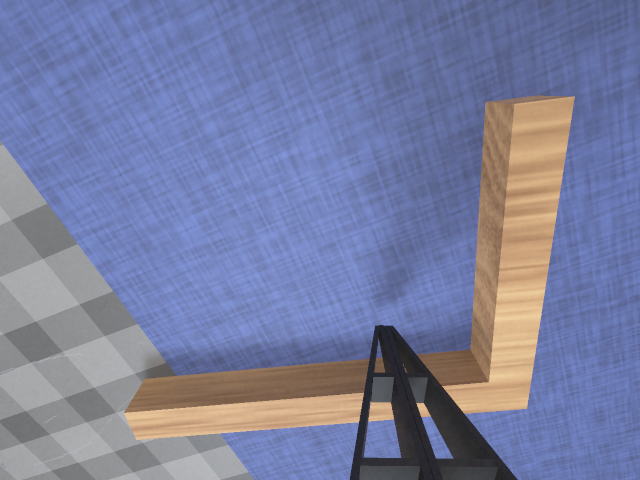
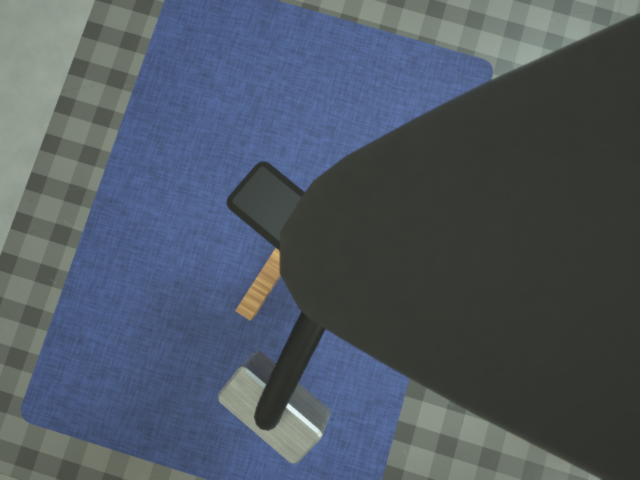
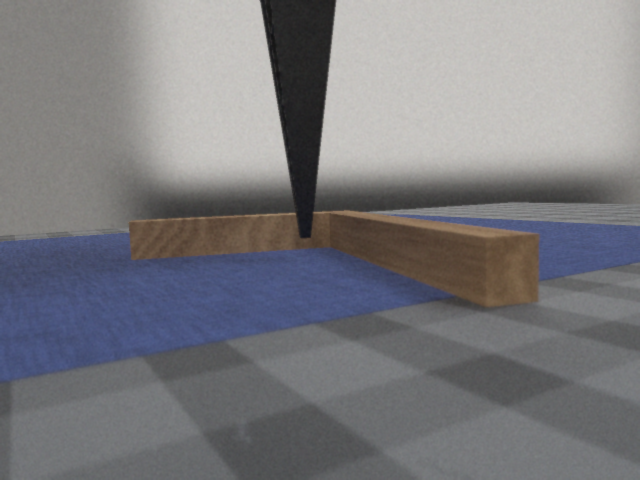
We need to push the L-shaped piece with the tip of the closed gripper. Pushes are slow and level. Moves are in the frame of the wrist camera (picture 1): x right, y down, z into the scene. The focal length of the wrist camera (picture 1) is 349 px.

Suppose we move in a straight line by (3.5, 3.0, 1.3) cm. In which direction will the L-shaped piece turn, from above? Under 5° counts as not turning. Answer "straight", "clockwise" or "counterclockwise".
clockwise

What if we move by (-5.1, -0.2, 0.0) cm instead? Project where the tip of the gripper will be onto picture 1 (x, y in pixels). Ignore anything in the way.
(241, 323)

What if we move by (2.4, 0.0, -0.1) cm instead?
(450, 329)

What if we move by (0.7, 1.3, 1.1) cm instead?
(394, 355)

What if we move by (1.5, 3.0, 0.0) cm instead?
(423, 412)

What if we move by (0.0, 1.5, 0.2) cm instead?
(382, 369)
